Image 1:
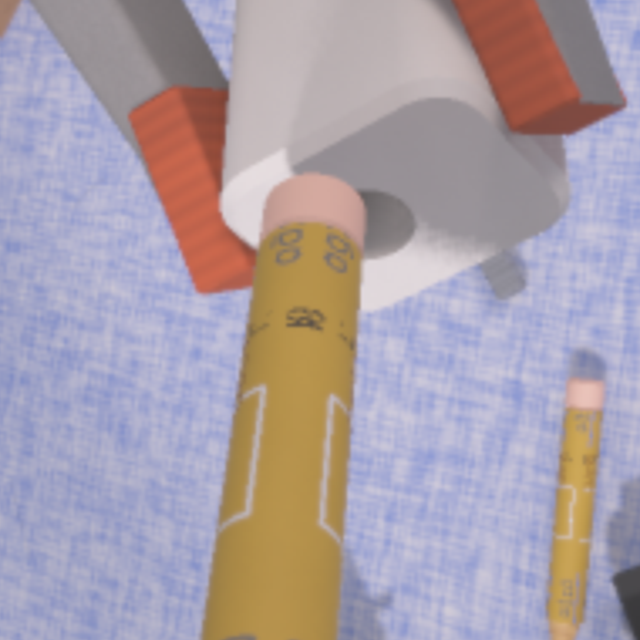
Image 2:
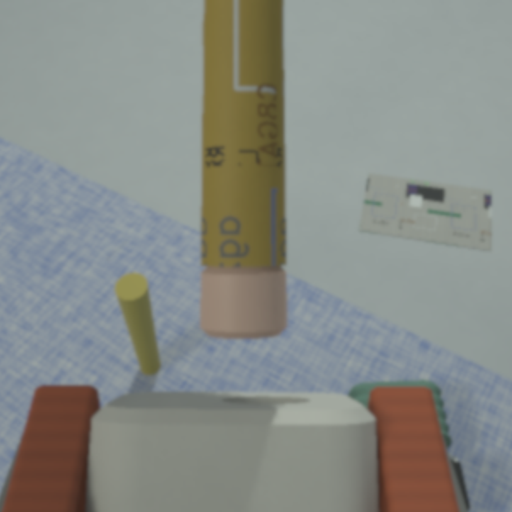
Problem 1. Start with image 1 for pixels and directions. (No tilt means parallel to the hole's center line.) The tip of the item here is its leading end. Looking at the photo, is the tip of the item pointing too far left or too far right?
It's pointing too far right.

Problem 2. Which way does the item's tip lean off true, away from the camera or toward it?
Away

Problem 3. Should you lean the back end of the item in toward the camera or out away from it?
away

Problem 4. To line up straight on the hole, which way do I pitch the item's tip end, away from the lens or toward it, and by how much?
Toward the lens, 6°

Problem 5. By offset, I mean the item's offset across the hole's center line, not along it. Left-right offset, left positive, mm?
5.8 mm

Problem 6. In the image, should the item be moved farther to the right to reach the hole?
Yes

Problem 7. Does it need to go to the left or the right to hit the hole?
right

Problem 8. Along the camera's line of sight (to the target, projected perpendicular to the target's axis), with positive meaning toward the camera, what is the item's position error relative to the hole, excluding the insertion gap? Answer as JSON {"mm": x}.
{"mm": 13.6}

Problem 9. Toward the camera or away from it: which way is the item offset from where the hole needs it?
Toward

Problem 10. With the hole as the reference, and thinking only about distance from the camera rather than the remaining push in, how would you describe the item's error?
Closer to the camera than the target
